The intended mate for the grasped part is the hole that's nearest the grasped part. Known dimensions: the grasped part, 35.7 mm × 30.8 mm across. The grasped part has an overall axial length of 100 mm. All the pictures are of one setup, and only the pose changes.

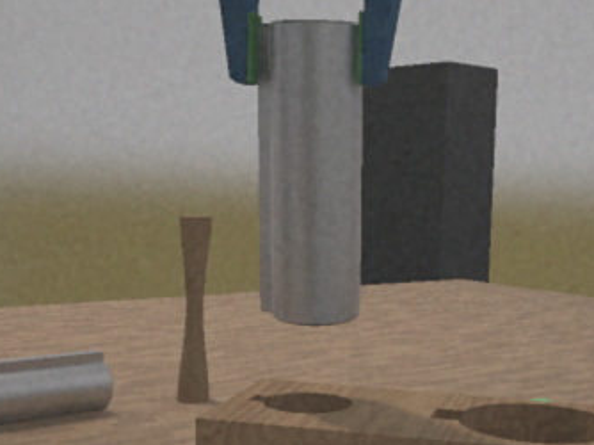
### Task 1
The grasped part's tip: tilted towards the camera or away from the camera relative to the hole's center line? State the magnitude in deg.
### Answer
away, 5 degrees

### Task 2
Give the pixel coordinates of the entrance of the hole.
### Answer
[307, 402]

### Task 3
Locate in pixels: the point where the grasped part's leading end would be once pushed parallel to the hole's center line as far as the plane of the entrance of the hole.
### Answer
[314, 398]

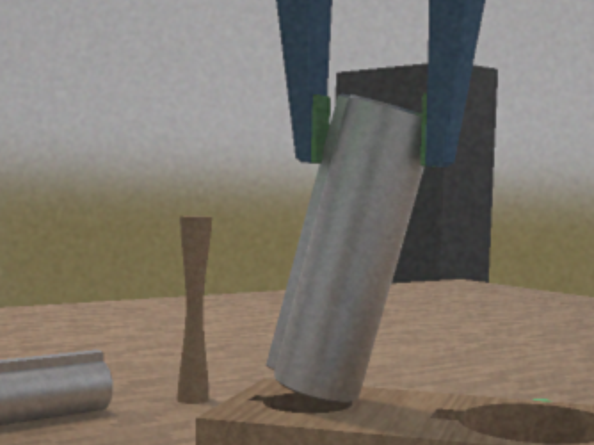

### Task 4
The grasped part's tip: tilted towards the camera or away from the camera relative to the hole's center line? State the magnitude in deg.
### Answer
away, 3 degrees

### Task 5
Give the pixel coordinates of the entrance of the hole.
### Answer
[307, 402]

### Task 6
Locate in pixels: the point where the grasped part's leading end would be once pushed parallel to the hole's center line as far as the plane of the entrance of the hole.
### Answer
[315, 401]

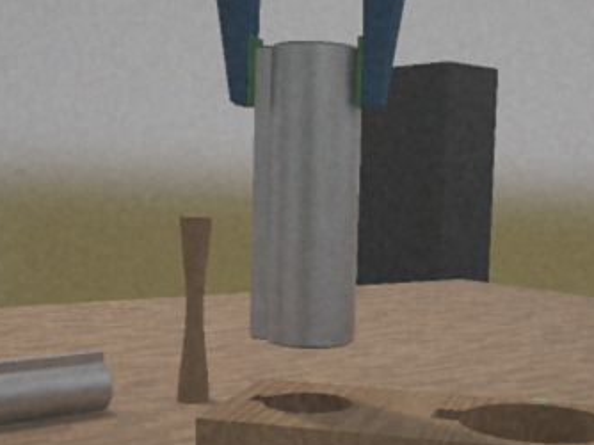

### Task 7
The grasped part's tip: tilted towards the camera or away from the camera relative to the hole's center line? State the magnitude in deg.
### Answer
0 degrees

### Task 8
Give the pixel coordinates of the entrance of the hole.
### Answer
[307, 402]

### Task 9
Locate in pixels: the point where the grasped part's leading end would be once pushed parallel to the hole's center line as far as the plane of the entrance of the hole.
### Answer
[307, 402]

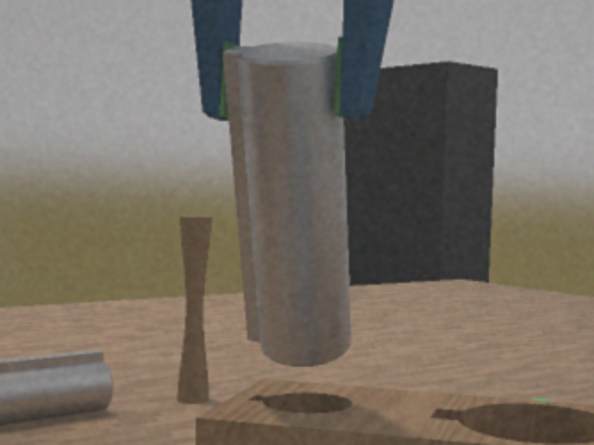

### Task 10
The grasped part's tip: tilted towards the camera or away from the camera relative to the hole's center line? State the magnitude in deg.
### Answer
away, 18 degrees

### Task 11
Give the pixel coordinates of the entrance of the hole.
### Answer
[307, 402]

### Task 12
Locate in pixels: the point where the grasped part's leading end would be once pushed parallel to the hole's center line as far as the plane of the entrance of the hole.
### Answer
[304, 405]

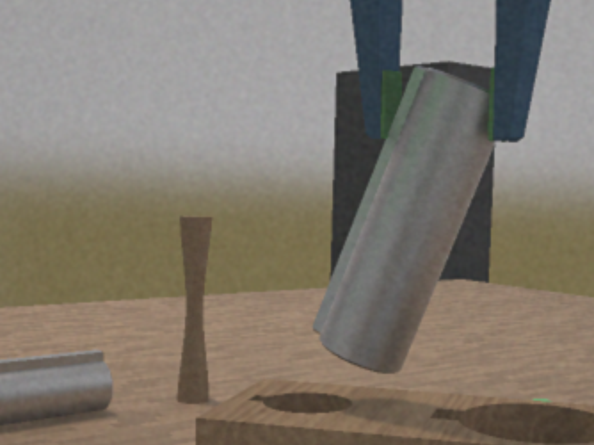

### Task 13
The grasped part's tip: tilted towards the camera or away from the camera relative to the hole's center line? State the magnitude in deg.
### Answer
away, 5 degrees

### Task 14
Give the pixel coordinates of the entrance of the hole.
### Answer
[307, 402]

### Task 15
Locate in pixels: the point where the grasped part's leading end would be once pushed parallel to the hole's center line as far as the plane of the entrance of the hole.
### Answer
[357, 402]

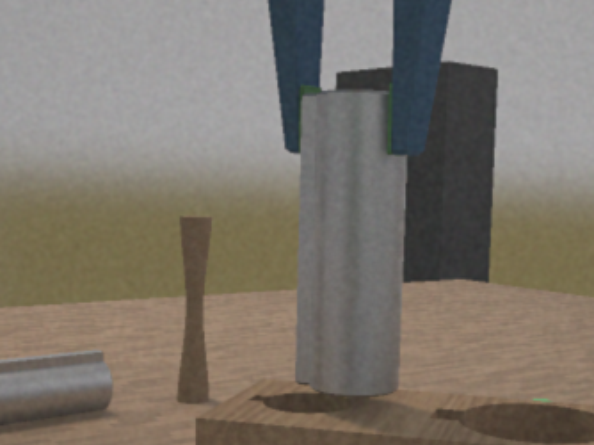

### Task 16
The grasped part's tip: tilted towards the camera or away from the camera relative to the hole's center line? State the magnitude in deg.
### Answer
0 degrees

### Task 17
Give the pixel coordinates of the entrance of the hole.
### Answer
[307, 402]

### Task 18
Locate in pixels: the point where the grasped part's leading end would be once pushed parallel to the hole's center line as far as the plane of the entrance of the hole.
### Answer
[353, 406]

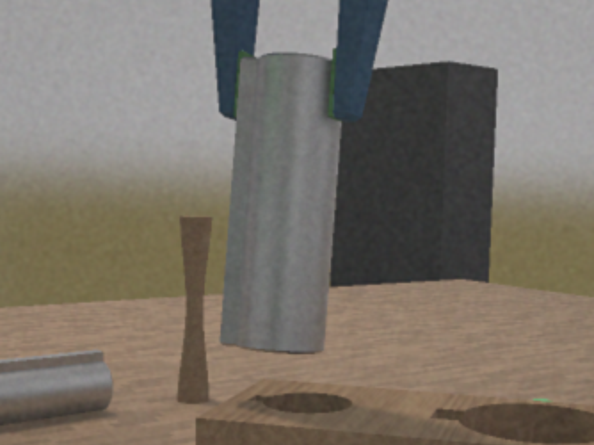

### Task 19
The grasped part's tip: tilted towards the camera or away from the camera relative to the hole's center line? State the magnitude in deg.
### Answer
towards, 5 degrees

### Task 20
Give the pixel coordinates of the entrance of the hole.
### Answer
[307, 402]

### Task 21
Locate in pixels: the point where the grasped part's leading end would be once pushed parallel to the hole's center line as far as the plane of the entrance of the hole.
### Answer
[278, 400]

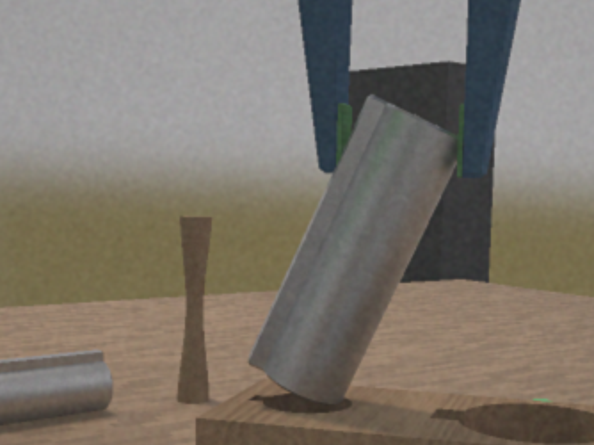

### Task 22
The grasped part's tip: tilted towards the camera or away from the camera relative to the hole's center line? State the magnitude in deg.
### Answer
away, 7 degrees

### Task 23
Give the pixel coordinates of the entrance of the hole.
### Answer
[307, 402]

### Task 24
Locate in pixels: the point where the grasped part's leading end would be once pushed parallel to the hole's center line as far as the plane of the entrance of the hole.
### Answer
[300, 401]
